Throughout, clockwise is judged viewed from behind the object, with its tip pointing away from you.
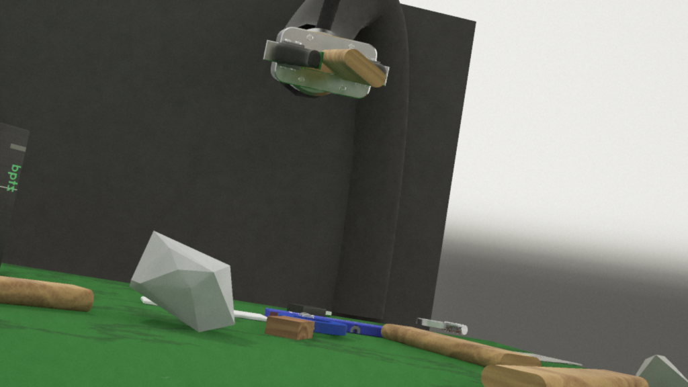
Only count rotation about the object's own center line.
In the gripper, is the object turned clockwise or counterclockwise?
Counterclockwise

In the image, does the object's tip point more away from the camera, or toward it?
Toward

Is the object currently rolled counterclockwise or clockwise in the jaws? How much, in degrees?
28° counterclockwise
